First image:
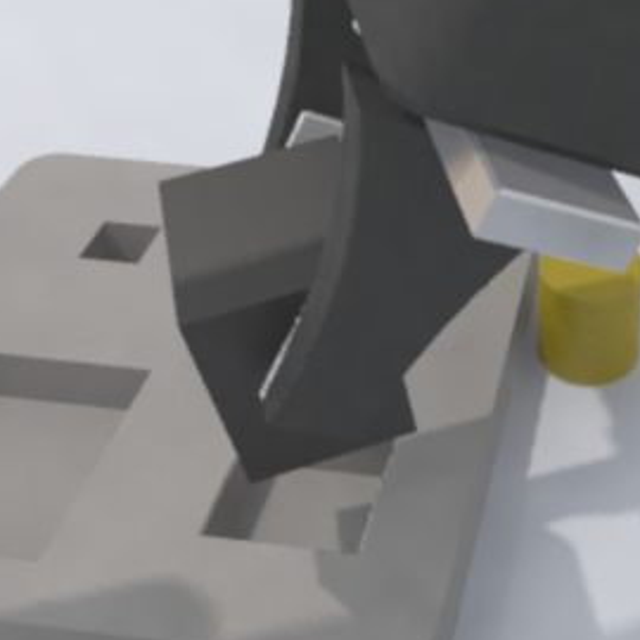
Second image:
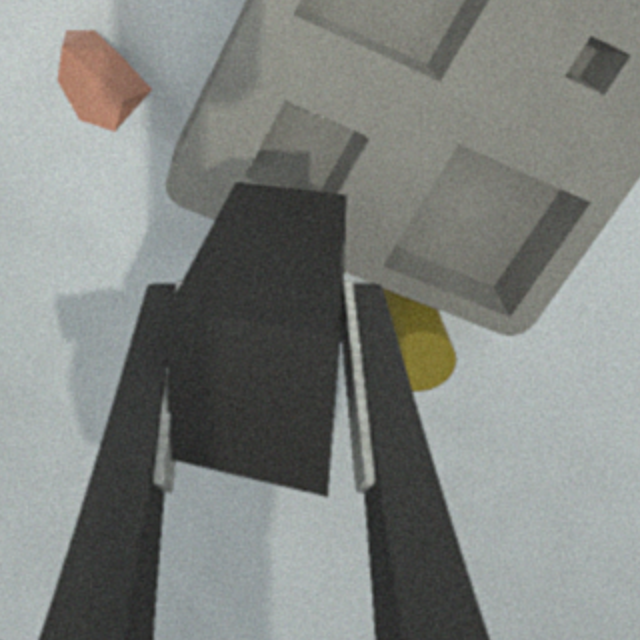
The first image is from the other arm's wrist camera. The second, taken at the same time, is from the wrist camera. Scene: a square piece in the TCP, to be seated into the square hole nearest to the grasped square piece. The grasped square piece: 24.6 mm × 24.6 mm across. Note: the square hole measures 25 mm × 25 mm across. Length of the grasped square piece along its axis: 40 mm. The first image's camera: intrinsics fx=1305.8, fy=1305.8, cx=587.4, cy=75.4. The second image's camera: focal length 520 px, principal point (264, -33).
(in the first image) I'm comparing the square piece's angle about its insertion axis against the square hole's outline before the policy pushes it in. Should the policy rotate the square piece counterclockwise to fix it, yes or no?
No.
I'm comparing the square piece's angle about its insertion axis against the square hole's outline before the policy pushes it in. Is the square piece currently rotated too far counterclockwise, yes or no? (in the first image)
Yes.
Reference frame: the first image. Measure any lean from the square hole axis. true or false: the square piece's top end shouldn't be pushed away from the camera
false
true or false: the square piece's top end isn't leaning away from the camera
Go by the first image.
true
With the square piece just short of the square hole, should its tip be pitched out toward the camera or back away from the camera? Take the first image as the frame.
Out toward the camera
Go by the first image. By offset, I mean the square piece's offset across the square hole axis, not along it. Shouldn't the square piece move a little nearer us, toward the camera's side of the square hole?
No
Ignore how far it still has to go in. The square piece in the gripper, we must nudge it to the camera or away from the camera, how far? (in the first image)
Away from the camera, 6.0 mm.
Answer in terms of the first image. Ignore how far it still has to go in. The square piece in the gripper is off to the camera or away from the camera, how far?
To the camera, 6.0 mm.
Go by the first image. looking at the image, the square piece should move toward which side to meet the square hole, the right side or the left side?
the left side
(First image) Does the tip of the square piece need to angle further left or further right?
Further left
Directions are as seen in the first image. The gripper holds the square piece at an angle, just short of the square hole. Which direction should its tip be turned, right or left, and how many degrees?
Left, 8 degrees
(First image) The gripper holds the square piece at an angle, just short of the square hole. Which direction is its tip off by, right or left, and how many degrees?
Right, 8 degrees
